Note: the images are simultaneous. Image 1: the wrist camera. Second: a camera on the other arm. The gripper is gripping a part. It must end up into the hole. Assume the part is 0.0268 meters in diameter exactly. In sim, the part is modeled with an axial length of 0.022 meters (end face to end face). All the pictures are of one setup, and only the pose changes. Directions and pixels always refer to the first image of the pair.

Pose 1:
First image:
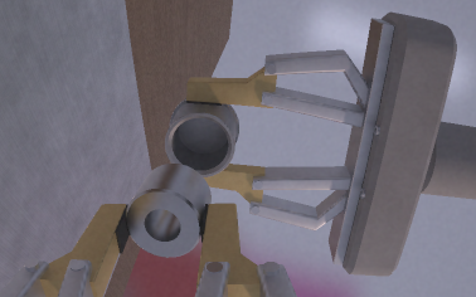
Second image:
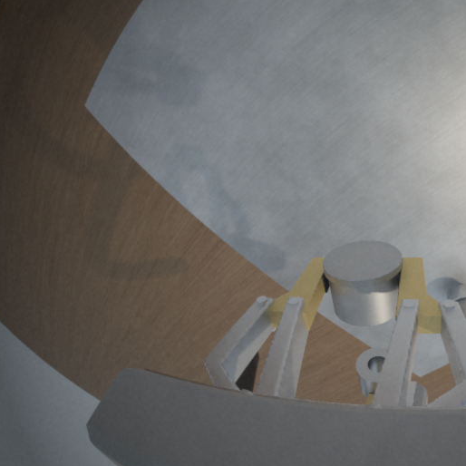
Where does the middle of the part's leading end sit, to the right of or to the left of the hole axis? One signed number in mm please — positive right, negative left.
-3.7
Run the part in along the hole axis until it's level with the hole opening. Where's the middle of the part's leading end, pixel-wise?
[191, 146]
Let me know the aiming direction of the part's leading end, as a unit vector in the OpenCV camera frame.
[0.05, -0.45, 0.89]

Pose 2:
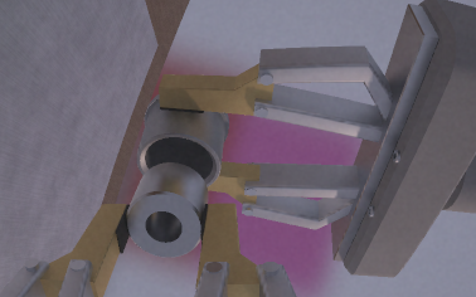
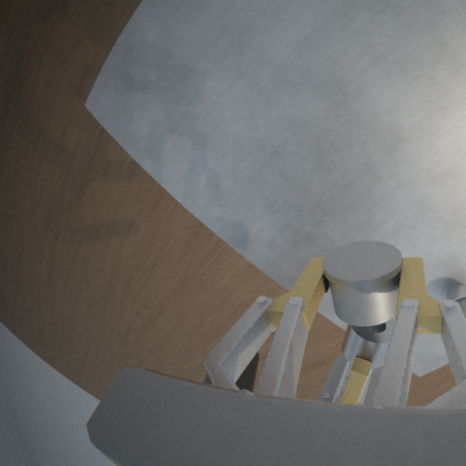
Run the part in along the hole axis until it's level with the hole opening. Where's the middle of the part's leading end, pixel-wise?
[178, 169]
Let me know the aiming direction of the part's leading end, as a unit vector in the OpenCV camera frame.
[-0.02, -0.50, 0.86]

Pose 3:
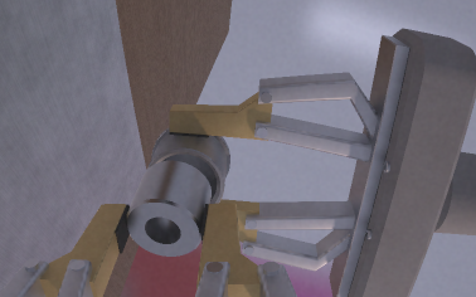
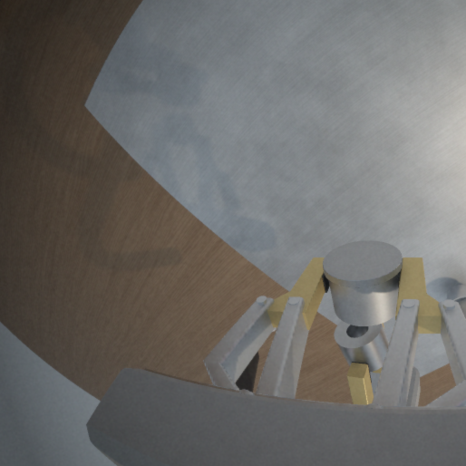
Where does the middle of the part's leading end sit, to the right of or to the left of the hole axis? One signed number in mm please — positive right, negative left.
-2.5
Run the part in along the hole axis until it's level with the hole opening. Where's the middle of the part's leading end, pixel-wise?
[182, 168]
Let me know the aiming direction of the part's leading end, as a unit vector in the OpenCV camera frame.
[0.07, -0.64, 0.77]

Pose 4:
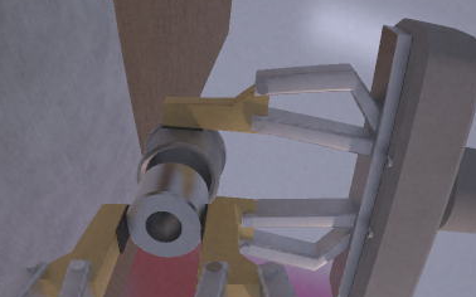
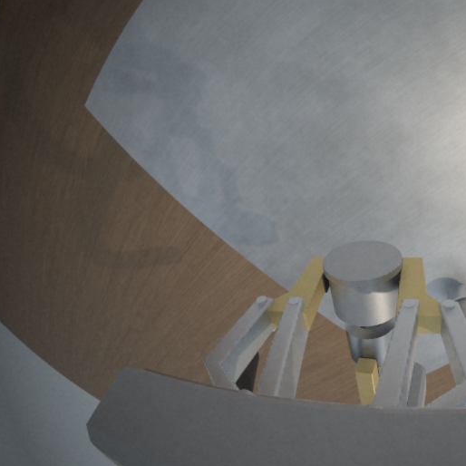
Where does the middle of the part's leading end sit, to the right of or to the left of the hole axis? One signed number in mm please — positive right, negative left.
0.0
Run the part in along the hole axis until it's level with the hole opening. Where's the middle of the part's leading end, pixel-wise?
[177, 180]
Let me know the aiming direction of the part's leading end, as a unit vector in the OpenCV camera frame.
[-0.02, -0.50, 0.86]
